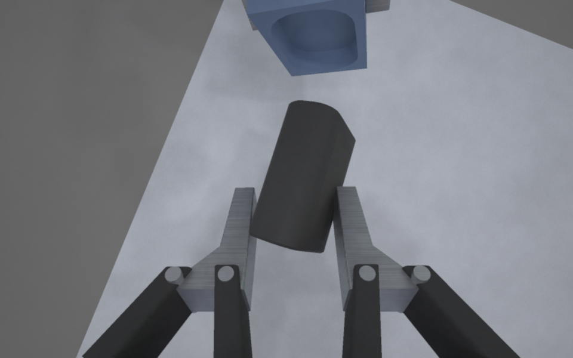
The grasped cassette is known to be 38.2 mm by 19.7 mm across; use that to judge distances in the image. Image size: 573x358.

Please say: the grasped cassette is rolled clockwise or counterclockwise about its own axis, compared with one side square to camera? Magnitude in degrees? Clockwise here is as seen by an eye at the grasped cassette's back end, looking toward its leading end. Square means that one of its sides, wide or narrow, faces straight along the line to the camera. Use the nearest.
counterclockwise, 24 deg

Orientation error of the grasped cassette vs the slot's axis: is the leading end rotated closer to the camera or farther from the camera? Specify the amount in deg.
farther, 8 deg

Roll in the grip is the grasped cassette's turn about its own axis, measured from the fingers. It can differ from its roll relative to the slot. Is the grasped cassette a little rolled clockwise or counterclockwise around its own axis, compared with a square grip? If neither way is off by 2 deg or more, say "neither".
counterclockwise

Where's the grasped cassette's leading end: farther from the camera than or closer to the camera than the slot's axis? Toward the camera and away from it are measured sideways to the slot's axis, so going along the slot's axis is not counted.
farther

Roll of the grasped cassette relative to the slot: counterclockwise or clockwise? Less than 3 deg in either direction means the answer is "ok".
counterclockwise

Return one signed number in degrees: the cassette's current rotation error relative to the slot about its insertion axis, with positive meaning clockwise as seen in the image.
-11
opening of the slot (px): [318, 46]
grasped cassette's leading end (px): [324, 122]
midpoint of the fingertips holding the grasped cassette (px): [295, 202]
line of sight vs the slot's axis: 66 deg
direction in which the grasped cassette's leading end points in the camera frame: [0.30, -0.95, 0.12]
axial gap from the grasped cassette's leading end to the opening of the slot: 22 mm
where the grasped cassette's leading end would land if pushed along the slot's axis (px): [324, 65]
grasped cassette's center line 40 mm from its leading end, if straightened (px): [326, 227]
